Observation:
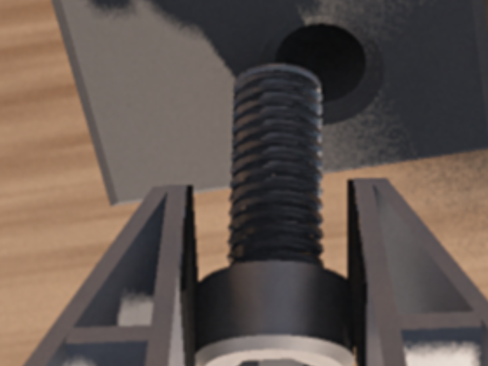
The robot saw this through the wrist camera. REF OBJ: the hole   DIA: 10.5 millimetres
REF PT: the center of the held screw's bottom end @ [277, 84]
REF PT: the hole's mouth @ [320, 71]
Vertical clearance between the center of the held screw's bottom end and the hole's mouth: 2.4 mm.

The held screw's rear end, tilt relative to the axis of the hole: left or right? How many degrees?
2° left

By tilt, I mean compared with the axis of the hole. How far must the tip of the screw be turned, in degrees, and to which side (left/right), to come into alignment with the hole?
2 degrees, left

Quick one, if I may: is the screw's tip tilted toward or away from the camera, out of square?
Toward

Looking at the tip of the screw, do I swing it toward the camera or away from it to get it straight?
Away
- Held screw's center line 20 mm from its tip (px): [275, 257]
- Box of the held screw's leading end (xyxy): [234, 62, 320, 104]
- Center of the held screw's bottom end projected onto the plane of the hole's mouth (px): [277, 72]
